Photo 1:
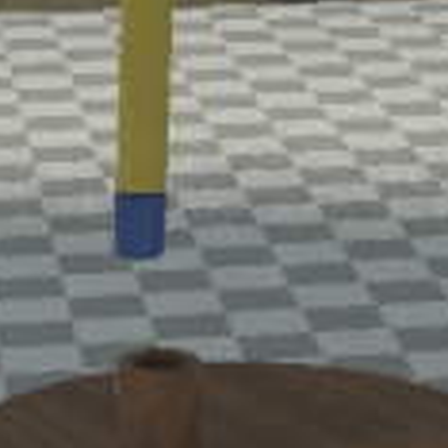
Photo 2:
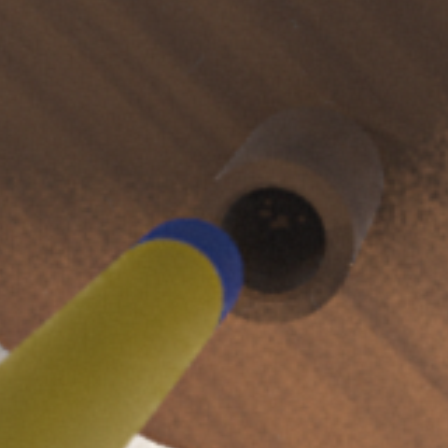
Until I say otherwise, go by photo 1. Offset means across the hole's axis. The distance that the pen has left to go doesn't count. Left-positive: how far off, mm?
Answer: 3.5 mm
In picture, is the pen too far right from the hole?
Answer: No
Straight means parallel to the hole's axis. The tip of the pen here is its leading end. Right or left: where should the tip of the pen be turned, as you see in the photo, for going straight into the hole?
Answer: right
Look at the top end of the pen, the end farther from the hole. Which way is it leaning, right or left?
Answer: Right
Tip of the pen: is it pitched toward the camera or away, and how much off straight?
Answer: Toward, 4°
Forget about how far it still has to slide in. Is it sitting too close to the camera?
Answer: No
